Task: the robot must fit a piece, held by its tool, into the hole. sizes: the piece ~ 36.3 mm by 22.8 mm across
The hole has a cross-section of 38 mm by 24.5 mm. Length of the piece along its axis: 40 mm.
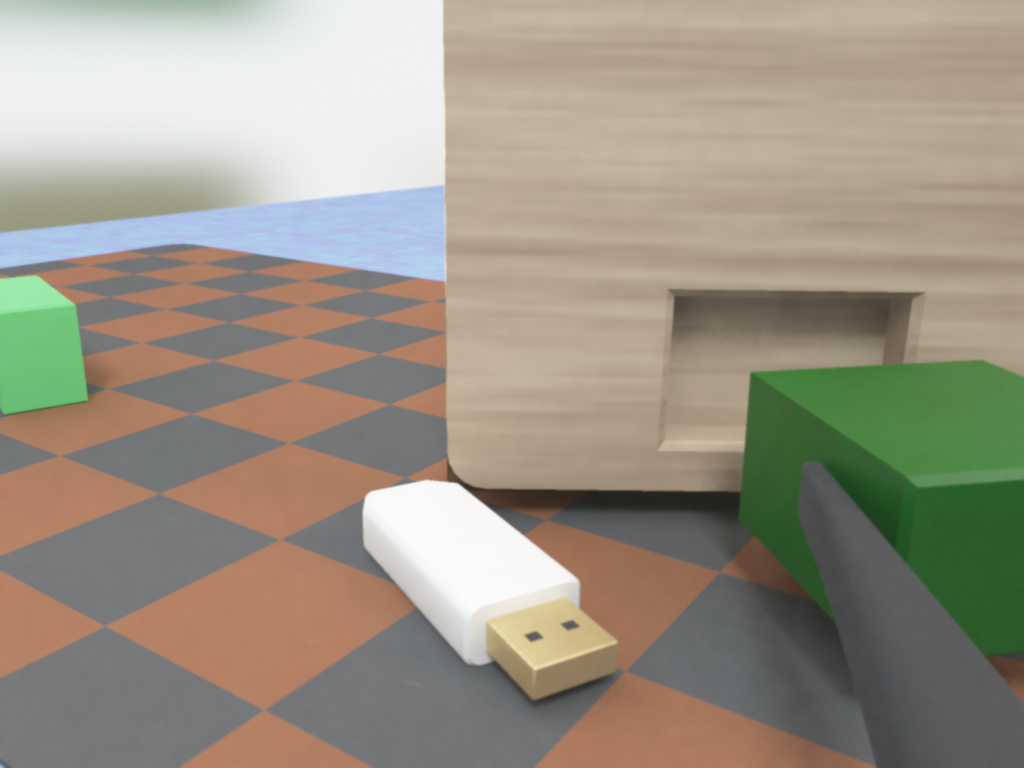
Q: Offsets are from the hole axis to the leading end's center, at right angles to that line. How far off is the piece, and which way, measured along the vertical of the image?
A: 5.7 mm toward the bottom

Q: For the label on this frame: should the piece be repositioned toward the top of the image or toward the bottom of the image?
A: Top

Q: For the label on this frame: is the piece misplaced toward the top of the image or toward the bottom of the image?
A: Bottom

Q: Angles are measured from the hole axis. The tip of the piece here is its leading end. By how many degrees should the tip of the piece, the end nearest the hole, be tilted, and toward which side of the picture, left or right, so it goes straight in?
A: 10° to the right

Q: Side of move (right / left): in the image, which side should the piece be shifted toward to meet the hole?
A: Left

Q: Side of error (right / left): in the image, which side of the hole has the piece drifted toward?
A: Right

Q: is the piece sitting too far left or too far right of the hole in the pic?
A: too far right
